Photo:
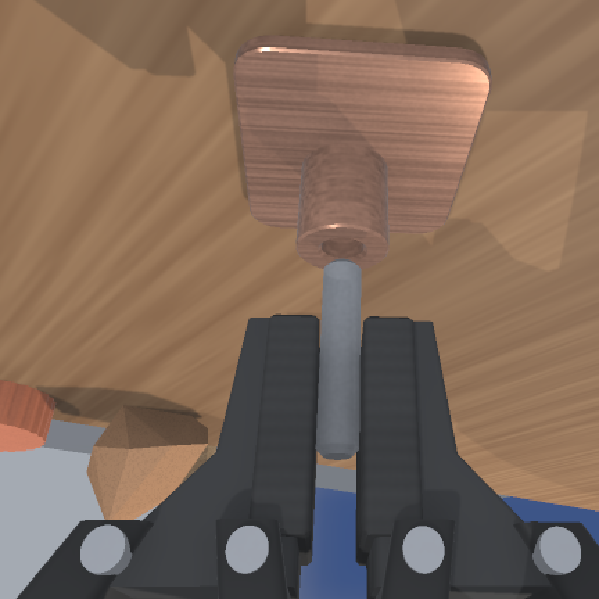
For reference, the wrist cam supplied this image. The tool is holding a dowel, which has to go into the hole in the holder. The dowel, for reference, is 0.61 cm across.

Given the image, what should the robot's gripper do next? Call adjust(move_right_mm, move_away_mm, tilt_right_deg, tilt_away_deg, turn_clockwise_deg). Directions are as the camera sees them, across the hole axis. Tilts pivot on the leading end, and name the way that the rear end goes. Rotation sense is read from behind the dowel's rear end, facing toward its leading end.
adjust(-0.1, 0.1, 0, 0, 0)
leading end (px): [342, 264]
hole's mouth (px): [342, 250]
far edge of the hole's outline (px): [342, 261]
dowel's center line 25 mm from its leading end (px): [338, 421]
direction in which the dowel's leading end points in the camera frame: [0.00, -0.82, 0.58]
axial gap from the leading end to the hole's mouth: 3 mm
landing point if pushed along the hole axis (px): [342, 250]
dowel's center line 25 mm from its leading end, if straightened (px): [338, 421]
